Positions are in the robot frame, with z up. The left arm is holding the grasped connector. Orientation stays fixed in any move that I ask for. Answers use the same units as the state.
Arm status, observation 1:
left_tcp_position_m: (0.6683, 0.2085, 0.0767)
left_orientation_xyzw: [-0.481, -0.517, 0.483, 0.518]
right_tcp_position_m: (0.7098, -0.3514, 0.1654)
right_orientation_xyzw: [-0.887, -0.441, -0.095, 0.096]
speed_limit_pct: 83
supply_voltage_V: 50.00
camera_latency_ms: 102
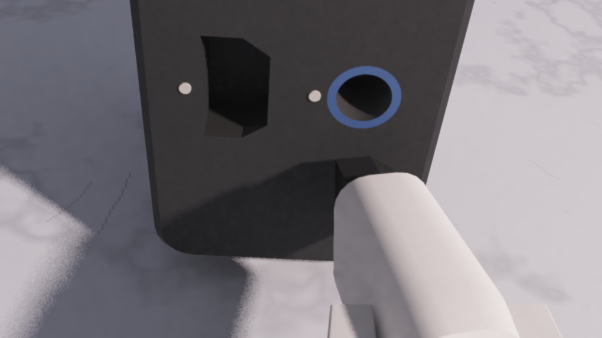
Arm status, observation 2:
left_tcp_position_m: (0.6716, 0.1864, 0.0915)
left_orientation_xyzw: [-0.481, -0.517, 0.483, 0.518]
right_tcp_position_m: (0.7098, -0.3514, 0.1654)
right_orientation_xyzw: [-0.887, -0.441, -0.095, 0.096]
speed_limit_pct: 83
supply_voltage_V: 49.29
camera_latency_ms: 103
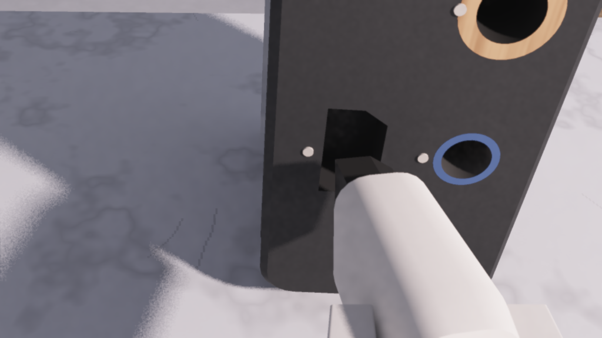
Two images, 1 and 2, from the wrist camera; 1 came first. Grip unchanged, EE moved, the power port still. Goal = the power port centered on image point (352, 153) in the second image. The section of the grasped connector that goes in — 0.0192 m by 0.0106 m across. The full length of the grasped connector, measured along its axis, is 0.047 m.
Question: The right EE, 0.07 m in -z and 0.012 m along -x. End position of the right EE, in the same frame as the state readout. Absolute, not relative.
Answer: (0.6978, -0.3514, 0.0954)
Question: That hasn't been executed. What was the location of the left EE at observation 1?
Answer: (0.6683, 0.2085, 0.0767)
